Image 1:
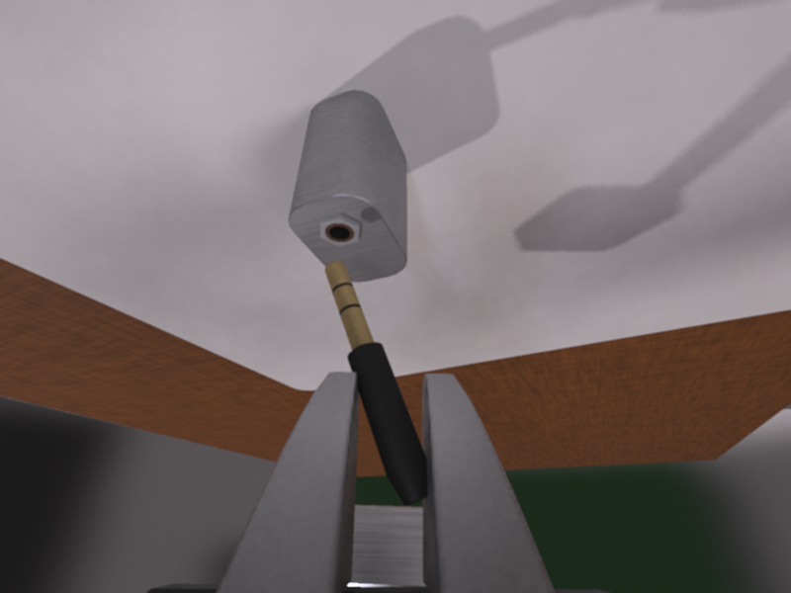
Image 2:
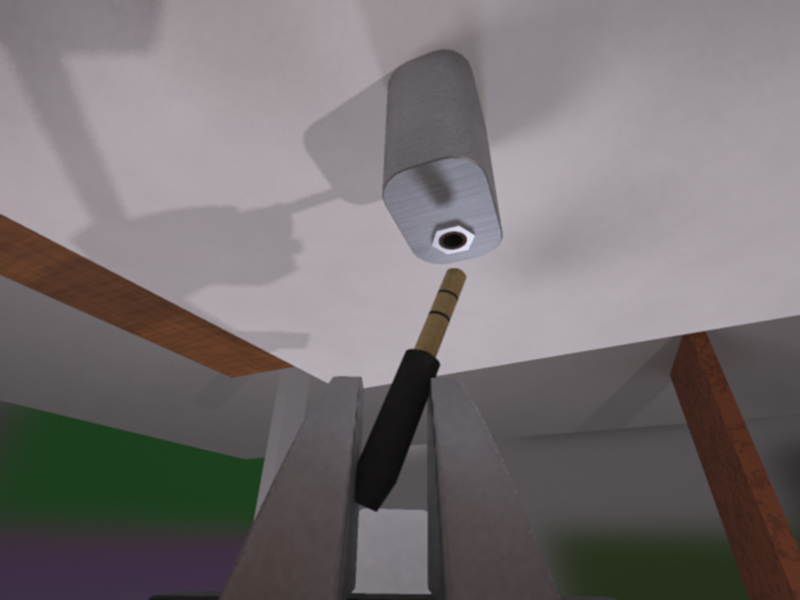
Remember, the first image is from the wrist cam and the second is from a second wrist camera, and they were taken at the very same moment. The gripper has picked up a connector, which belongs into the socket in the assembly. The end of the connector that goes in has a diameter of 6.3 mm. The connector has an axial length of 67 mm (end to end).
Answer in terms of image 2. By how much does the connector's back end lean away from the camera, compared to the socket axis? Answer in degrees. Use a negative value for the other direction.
-4
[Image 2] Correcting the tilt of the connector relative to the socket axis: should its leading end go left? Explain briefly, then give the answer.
Leading end at (457, 272)
50 mm back along its center line: (393, 430)
If it were straight, that would be at (470, 446)
The difference has a component of 75.0 px left
At about 4.2 px/mm, that's 75.0 / 4.2 = 17.9 mm
Its back end leans asin(17.9 / 50) = 21° that way, so its leading end points right
Answer: Yes
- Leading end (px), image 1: (334, 265)
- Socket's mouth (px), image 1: (339, 232)
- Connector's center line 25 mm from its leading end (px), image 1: (359, 336)
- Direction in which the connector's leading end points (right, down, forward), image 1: [-0.35, -0.80, 0.49]
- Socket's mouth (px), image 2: (452, 240)
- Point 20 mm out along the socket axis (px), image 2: (456, 294)
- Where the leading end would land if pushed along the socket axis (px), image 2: (454, 240)
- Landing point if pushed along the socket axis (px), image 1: (337, 233)
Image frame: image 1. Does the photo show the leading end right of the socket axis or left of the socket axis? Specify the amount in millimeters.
Left, 0.6 mm
